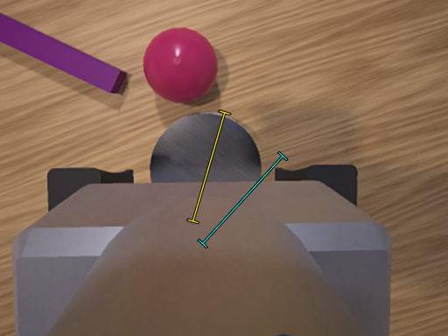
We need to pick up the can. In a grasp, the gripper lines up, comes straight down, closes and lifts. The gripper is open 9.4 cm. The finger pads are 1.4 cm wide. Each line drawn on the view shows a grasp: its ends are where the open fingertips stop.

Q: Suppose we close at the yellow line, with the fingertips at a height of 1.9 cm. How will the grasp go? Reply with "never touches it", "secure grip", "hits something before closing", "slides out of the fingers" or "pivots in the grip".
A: secure grip
